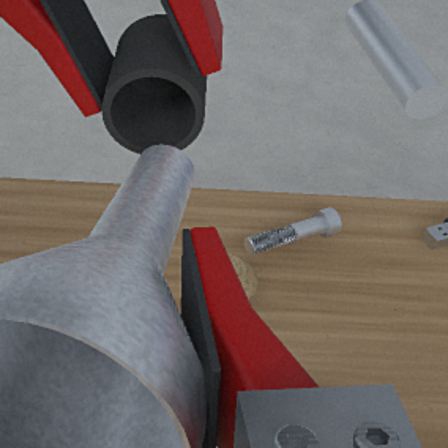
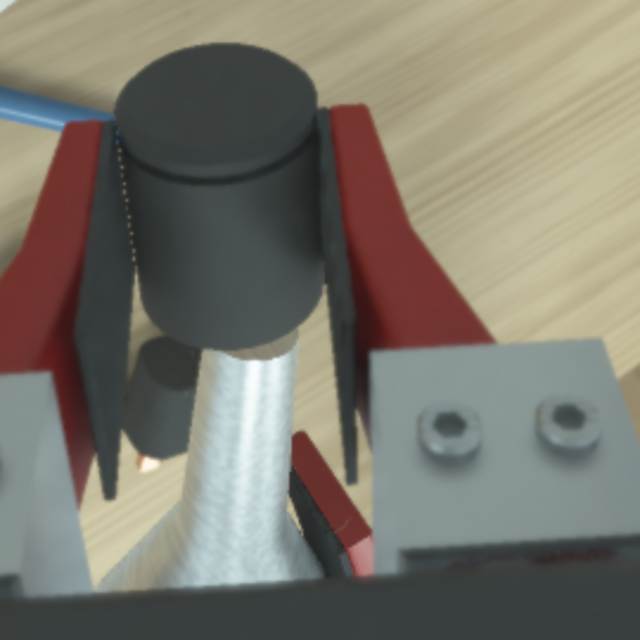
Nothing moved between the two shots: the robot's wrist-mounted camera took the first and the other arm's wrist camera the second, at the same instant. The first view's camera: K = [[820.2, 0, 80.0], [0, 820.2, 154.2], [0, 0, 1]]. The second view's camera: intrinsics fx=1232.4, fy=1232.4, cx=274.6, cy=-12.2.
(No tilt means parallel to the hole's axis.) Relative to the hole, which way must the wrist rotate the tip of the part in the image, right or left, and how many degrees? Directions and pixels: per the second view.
Left, 9 degrees
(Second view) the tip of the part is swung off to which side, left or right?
right
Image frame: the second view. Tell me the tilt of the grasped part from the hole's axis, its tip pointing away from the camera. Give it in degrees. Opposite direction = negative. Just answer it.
6
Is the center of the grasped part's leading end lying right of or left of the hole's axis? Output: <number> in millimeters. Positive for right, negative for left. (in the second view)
1.8
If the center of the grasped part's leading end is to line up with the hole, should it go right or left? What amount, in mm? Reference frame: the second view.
1.8 mm left
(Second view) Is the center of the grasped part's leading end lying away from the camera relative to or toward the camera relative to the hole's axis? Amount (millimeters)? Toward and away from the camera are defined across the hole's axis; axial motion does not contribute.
5.1 mm away
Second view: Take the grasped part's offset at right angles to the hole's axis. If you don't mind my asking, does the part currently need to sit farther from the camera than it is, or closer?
closer
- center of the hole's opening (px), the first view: (152, 114)
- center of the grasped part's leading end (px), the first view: (165, 170)
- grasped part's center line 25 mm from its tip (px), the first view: (128, 250)
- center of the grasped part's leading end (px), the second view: (252, 330)
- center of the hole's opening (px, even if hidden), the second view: (232, 280)
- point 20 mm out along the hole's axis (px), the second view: (243, 405)
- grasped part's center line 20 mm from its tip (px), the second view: (238, 457)
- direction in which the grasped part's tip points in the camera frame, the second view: [0.09, -0.91, -0.39]
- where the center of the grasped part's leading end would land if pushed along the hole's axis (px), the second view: (245, 247)
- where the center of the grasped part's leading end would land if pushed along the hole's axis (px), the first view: (170, 132)
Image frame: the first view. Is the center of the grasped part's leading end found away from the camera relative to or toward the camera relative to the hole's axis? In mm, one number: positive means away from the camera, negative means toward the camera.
3.7
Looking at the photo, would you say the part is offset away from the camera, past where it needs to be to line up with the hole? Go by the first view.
Yes
